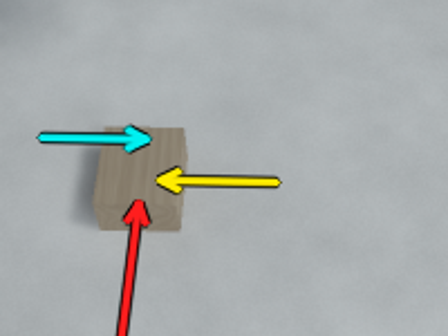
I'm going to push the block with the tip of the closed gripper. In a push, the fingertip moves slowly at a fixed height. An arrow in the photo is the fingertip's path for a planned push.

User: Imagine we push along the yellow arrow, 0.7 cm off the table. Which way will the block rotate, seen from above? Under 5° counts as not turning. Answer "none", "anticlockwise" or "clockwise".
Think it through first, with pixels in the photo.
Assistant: The push goes from (276, 182) to (160, 180).
In the photo, it goes mostly left.
The center of mass is at (142, 178).
The push's line passes through the center of mass.
Pushing left, through the center of mass, slides it with almost no turn.
Answer: none
